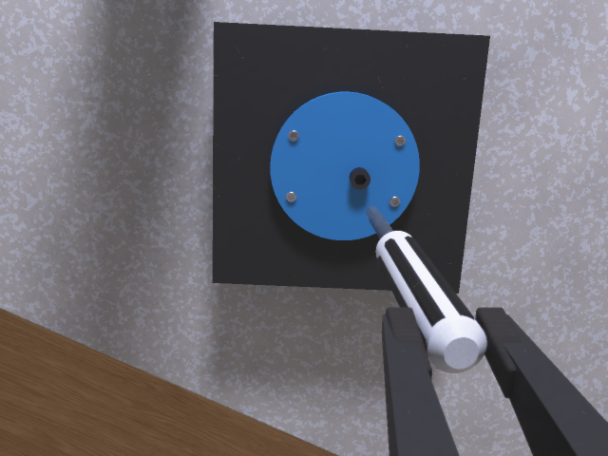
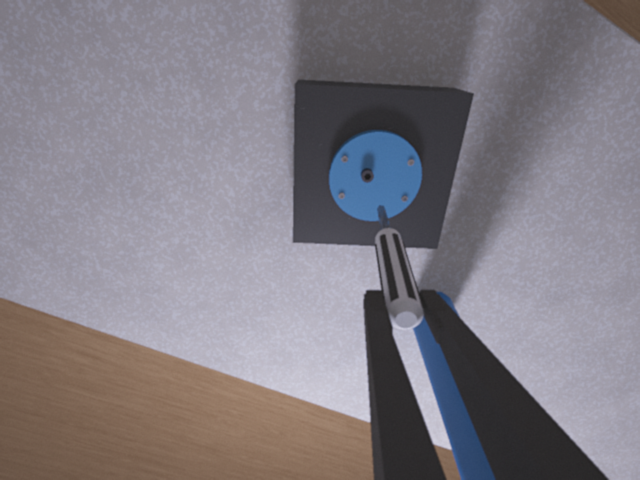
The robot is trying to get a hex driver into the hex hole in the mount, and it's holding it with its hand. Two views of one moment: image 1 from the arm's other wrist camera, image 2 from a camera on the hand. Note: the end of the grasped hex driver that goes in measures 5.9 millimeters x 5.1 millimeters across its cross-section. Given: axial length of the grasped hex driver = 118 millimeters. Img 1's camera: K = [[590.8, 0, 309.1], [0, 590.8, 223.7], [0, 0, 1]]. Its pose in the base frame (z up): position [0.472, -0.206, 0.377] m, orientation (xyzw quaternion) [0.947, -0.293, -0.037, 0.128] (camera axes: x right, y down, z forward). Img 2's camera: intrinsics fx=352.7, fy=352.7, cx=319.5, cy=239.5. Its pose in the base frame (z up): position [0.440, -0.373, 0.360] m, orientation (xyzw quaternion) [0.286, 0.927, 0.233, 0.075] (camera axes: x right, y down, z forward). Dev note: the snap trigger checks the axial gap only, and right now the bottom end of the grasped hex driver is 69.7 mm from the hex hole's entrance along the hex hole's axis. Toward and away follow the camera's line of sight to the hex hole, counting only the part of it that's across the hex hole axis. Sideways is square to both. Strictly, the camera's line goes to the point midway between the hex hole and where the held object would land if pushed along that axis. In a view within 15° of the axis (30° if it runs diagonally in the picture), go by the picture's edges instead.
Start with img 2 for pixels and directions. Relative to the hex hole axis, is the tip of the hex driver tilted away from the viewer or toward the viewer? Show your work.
Tip at [381, 208]
50 mm back along its center line: [388, 241]
If it were straight, that would be at [394, 243]
The difference has a component of 4.3 px toward the viewer
At about 1.54 px/mm, that's 4.3 / 1.54 = 2.8 mm
Its tail end leans asin(2.8 / 50) = 3° that way, so its tip points away from the viewer
Final answer: away

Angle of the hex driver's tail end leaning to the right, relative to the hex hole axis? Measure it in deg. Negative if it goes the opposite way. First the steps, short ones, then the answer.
Tip at [381, 208]
50 mm back along its center line: [388, 241]
If it were straight, that would be at [394, 243]
The difference has a component of 4.5 px to the left
At about 1.82 px/mm, that's 4.5 / 1.82 = 2.5 mm
Its tail end leans asin(2.5 / 50) = 3° that way, so its tip points to the right
Final answer: -3
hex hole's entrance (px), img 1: [360, 179]
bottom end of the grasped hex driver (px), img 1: [372, 212]
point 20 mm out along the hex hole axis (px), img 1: [363, 187]
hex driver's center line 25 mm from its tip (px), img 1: [383, 230]
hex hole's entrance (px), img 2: [367, 176]
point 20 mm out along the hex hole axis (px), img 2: [370, 184]
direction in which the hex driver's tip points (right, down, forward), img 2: [0.07, -0.44, 0.89]
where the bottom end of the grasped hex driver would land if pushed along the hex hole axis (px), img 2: [369, 176]
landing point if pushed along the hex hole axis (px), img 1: [358, 180]
